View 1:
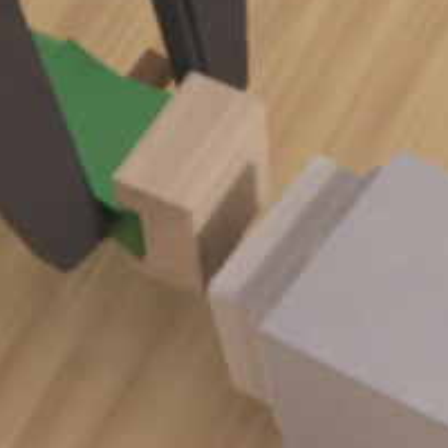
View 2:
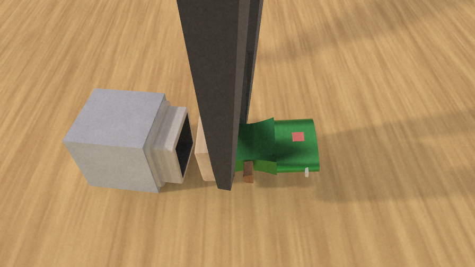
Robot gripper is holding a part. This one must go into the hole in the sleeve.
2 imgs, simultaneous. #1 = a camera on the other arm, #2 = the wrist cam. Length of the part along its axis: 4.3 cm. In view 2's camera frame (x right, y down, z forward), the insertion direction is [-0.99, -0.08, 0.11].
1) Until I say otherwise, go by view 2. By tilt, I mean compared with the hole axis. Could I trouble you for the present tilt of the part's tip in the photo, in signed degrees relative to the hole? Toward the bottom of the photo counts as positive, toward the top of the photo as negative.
+7°
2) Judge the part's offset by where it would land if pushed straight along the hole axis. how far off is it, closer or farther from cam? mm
closer, 6 mm
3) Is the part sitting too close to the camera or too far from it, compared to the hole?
Too close
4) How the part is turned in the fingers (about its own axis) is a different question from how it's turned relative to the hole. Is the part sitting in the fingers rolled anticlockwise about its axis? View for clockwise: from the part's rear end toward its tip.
Yes
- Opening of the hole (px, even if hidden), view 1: [273, 271]
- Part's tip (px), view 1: [233, 201]
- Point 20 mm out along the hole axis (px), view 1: [137, 204]
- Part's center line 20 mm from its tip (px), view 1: [86, 140]
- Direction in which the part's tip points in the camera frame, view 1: [0.92, 0.39, -0.09]
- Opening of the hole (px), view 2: [185, 145]
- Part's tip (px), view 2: [201, 148]
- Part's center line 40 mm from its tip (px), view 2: [307, 144]
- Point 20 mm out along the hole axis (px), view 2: [234, 150]
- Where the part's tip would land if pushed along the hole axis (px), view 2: [181, 146]
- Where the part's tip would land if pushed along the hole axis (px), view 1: [288, 228]
